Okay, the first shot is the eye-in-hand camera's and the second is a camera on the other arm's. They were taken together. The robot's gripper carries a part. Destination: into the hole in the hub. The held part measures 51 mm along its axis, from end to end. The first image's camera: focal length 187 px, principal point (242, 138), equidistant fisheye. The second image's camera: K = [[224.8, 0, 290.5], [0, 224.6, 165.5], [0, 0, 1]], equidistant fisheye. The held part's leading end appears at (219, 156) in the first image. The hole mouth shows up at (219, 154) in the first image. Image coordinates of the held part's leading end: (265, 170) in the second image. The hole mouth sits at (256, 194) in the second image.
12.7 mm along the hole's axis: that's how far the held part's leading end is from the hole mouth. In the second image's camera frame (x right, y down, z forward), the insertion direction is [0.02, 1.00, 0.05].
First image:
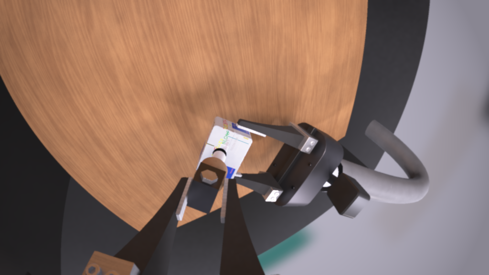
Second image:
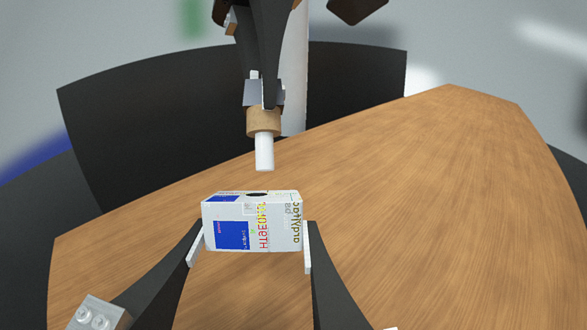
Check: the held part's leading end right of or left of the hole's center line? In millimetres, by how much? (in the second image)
right, 5.0 mm

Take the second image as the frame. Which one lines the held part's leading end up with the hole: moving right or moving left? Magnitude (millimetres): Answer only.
left, 5.0 mm

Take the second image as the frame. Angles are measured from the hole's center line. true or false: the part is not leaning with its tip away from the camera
true

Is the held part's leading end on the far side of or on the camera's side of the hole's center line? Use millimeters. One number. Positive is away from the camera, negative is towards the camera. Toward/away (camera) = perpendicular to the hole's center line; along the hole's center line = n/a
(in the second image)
1.2

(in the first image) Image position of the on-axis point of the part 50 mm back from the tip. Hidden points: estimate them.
(201, 197)

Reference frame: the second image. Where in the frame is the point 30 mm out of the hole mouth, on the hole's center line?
(255, 137)

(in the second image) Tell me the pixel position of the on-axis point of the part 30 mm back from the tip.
(263, 116)

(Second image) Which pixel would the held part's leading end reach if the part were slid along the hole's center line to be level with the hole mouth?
(265, 193)

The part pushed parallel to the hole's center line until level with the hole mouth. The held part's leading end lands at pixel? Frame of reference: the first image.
(219, 148)
